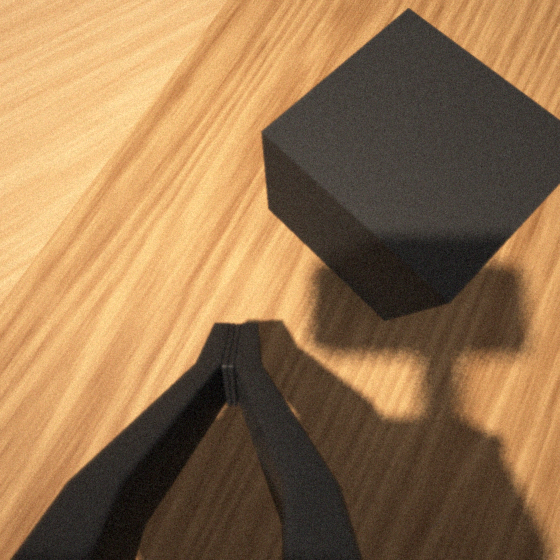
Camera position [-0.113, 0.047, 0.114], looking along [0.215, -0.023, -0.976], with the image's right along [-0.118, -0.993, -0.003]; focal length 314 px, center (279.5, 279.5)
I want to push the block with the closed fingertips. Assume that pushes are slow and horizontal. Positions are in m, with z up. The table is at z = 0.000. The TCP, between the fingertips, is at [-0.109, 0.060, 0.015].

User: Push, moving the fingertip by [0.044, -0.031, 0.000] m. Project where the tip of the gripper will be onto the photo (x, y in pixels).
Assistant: [316, 202]

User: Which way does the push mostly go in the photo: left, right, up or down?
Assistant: up

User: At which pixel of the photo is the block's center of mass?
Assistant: [395, 184]

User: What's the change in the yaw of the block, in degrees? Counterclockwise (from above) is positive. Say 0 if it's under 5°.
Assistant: -18
